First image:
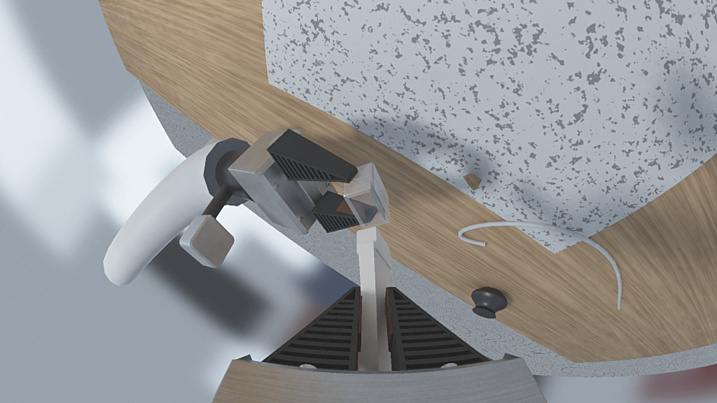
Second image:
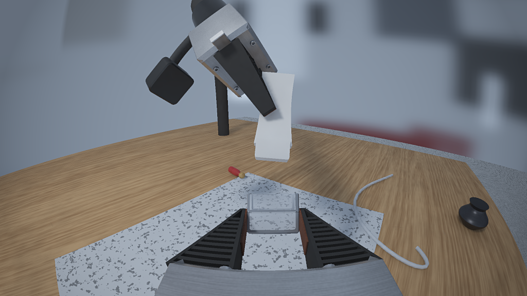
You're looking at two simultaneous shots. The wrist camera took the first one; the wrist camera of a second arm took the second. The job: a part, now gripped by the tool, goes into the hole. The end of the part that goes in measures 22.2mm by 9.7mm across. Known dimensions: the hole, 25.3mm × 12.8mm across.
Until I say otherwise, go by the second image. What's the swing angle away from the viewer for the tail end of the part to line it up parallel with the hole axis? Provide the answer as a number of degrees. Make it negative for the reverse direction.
0

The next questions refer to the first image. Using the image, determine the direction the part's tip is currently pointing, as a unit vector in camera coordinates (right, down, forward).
[-0.02, -0.74, 0.67]

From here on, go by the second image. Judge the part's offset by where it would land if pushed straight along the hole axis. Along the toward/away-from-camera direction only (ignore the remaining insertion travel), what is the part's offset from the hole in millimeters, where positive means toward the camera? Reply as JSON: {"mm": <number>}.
{"mm": -3.8}

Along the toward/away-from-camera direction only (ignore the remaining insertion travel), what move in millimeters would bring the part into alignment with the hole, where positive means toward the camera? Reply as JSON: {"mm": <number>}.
{"mm": 3.8}

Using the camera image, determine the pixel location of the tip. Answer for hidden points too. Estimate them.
x=271, y=159

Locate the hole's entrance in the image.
x=272, y=194

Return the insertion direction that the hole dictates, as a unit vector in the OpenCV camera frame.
[0.00, 0.96, -0.27]

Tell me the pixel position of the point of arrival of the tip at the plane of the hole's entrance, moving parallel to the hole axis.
x=271, y=194

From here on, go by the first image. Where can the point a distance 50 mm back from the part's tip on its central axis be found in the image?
x=378, y=337

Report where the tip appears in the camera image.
x=374, y=239

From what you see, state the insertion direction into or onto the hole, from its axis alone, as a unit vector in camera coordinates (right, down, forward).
[0.02, -0.68, 0.73]

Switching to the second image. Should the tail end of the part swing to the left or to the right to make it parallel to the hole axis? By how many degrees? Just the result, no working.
Left, 5 degrees

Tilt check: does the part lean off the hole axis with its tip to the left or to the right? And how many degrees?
Left, 5 degrees

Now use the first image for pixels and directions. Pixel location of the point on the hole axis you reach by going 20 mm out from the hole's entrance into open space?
x=367, y=237

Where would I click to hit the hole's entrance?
x=367, y=210

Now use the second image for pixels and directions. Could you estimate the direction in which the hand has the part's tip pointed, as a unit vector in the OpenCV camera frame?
[-0.09, 0.96, -0.27]

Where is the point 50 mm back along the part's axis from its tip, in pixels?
x=276, y=93

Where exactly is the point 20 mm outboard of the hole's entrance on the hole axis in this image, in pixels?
x=272, y=162

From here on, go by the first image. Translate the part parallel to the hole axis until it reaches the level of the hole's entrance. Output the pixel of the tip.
x=373, y=208

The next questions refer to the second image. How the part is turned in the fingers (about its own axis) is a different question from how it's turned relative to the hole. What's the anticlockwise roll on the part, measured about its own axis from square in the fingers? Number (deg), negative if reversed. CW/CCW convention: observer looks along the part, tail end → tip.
22

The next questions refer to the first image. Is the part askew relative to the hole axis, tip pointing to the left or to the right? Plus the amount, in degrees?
Left, 2 degrees
